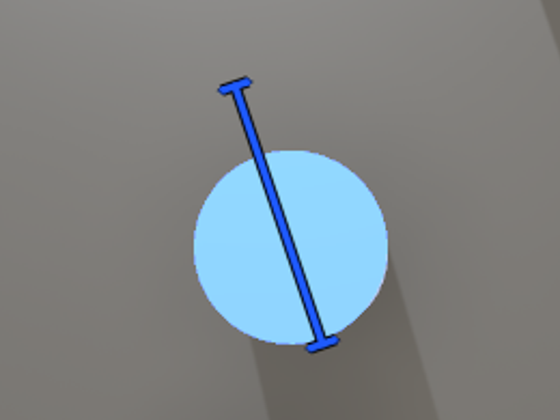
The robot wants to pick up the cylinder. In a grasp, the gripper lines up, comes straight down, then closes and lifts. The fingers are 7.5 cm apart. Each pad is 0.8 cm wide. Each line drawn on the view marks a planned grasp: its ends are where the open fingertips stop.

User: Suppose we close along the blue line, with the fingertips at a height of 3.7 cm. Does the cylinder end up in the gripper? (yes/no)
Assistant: yes
